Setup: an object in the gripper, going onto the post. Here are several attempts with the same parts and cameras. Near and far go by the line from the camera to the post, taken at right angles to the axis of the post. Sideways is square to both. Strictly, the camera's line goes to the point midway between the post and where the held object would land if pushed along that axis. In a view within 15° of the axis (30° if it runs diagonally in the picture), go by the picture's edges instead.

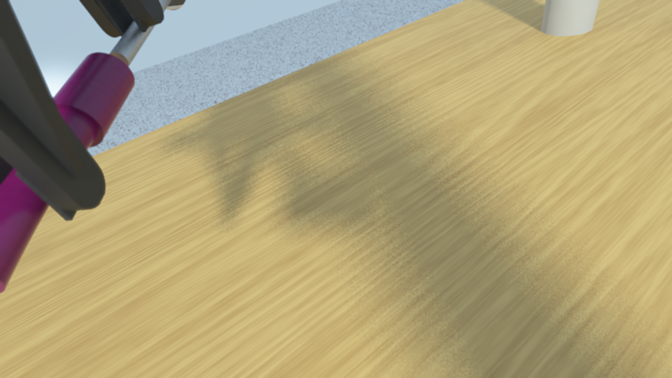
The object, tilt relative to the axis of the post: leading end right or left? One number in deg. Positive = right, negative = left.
0
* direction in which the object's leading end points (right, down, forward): [-0.05, -0.75, 0.66]

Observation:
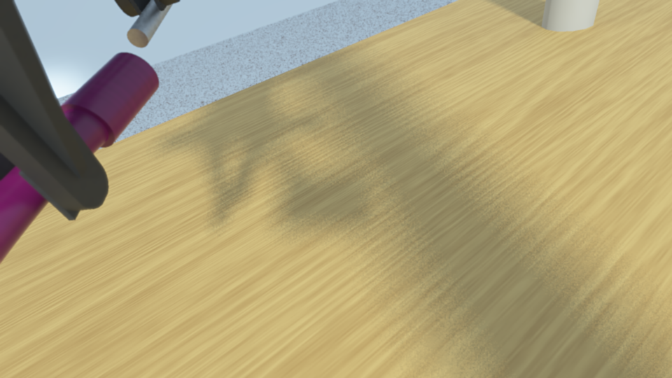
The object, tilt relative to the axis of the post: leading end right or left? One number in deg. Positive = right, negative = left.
7
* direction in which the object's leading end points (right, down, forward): [0.14, -0.74, 0.65]

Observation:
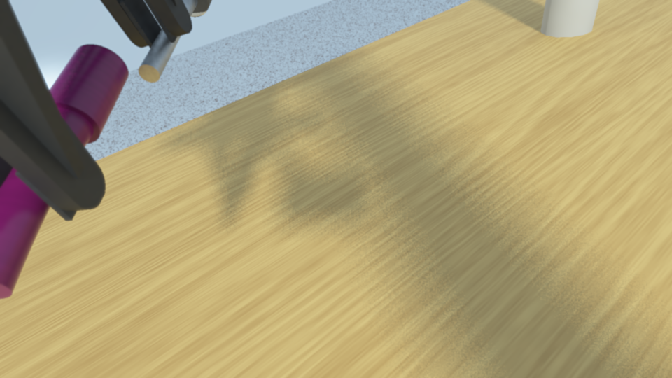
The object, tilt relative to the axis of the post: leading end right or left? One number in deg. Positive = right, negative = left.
-3
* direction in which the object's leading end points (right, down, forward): [-0.06, -0.79, 0.61]

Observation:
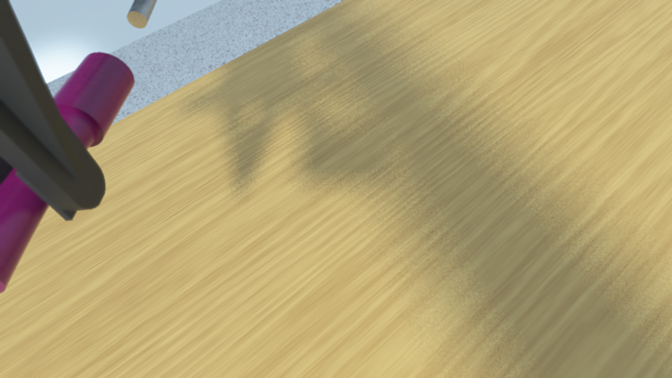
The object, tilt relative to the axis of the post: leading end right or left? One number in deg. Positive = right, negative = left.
5
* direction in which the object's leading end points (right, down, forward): [-0.05, -0.75, 0.66]

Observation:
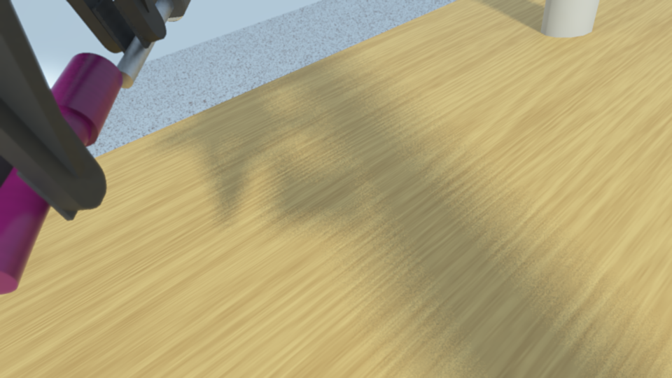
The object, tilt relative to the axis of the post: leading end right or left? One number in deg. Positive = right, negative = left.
-2
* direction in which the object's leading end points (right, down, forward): [-0.13, -0.74, 0.66]

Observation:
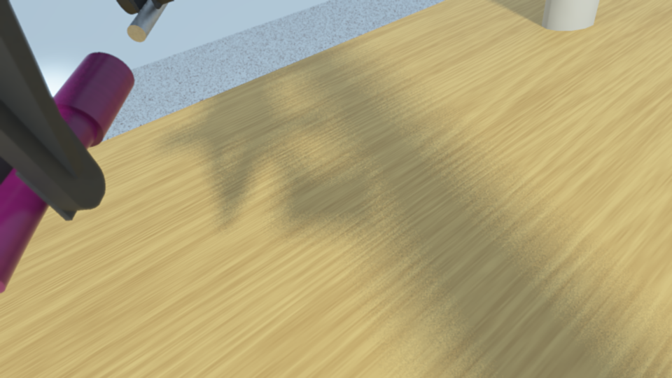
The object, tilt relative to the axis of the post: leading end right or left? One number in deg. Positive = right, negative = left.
0
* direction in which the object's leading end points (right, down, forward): [-0.05, -0.75, 0.66]

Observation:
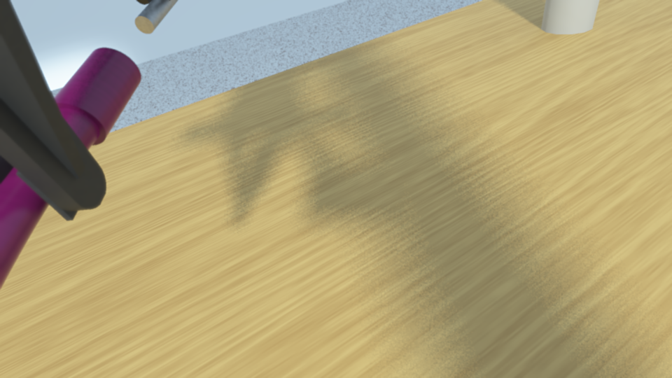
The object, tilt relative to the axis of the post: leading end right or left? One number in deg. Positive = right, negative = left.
-2
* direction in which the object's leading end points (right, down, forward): [0.02, -0.77, 0.63]

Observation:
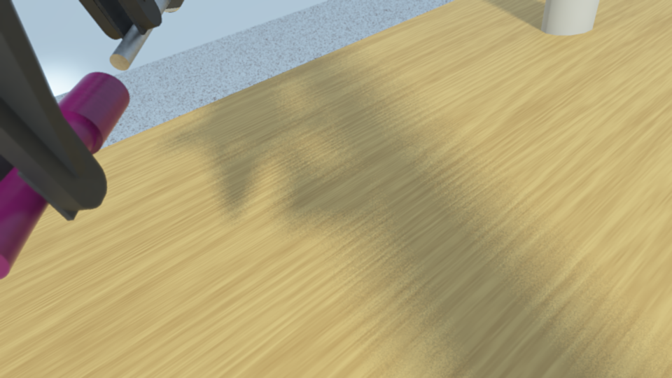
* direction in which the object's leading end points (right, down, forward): [-0.15, -0.63, 0.76]
